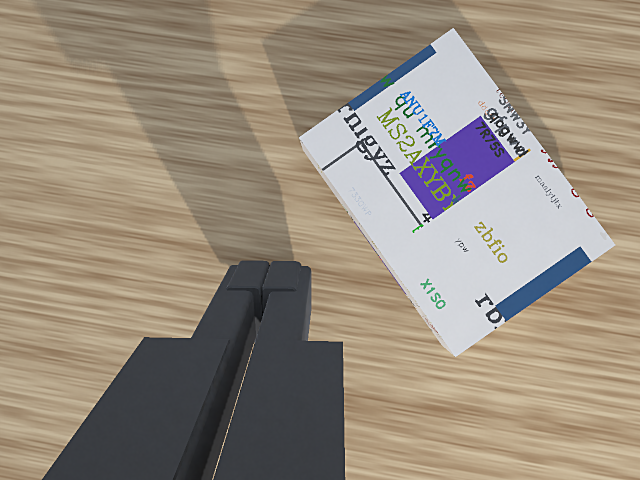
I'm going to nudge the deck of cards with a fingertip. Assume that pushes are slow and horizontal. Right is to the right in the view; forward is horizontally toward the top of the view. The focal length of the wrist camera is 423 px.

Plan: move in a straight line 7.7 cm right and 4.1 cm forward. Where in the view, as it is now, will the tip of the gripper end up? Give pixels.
[478, 177]

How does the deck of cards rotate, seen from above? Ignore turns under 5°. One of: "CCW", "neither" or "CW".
neither

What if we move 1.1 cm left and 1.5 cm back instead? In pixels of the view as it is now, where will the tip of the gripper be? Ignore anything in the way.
[241, 328]

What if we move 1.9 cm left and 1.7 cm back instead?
[221, 330]
